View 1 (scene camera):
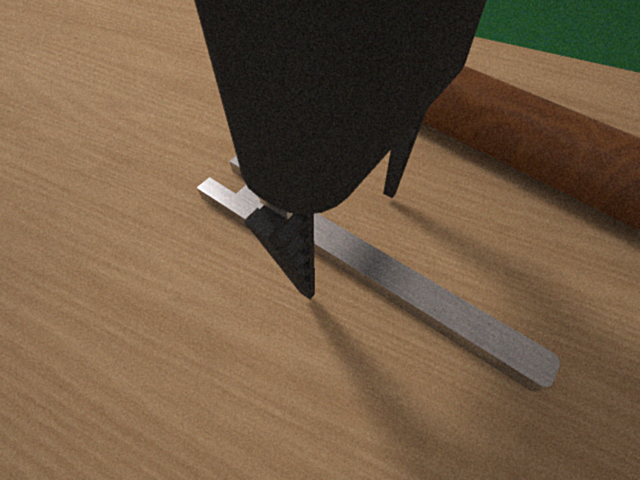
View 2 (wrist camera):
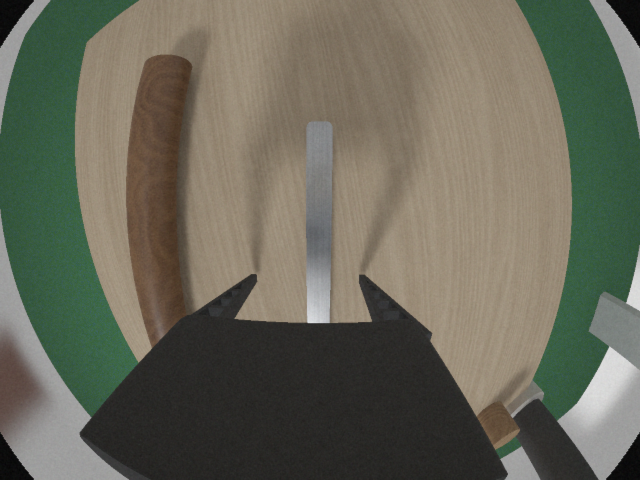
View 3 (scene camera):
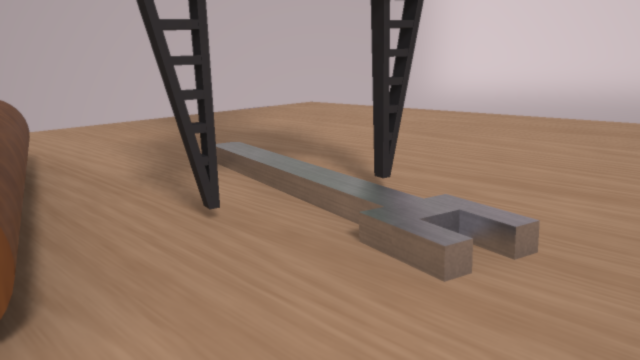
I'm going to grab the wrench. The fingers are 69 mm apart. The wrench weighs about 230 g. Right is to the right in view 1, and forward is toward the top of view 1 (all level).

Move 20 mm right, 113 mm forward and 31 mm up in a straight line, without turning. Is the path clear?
No
